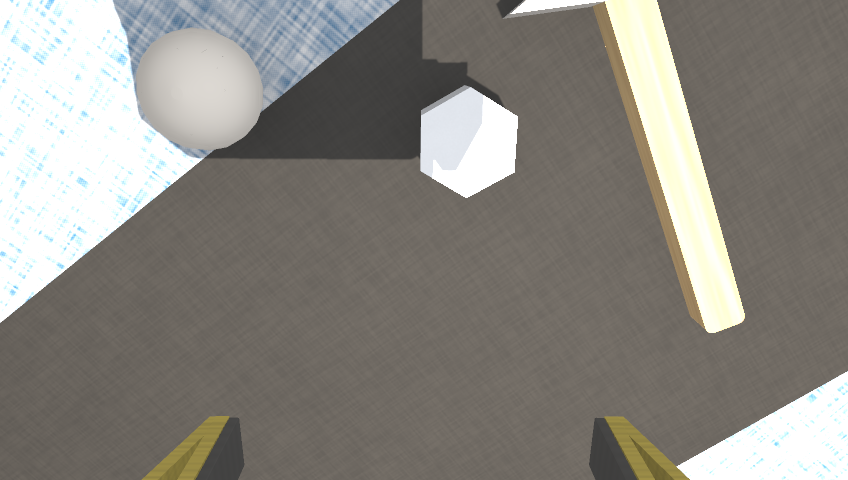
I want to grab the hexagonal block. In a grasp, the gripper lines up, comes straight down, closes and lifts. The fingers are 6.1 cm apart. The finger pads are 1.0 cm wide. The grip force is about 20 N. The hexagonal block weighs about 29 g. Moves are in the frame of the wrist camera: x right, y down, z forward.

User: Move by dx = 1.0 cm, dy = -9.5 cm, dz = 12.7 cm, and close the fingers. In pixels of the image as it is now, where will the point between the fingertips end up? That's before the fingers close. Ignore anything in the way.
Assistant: (444, 95)

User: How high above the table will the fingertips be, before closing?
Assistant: 0.7 cm

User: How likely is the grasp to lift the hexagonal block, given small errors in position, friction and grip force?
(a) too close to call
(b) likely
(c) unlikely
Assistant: c

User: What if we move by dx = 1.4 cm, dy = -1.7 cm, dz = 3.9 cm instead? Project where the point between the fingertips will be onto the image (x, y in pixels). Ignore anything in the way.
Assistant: (474, 312)

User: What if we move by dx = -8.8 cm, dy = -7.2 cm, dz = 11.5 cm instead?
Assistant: (196, 145)

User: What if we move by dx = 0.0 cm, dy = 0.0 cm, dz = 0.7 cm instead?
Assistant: (417, 427)
